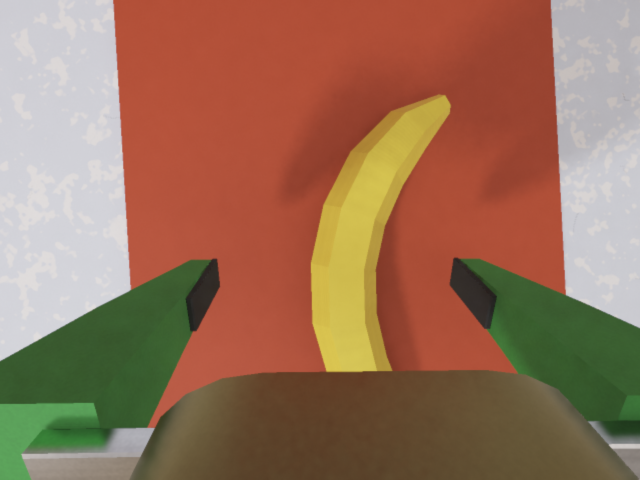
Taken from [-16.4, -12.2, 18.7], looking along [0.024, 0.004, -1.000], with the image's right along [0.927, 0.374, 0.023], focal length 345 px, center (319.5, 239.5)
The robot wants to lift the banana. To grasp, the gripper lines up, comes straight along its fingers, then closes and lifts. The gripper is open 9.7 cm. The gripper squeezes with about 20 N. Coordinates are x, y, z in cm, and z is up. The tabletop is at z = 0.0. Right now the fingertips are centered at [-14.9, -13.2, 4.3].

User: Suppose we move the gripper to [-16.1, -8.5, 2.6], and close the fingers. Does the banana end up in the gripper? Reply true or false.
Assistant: false

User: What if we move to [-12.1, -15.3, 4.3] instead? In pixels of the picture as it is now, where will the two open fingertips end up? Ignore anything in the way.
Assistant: [262, 344] and [493, 342]

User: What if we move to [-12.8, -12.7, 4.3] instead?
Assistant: [270, 282] and [500, 281]

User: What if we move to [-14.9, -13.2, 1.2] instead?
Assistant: [235, 266] and [426, 265]

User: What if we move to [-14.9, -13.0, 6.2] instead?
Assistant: [206, 273] and [473, 272]
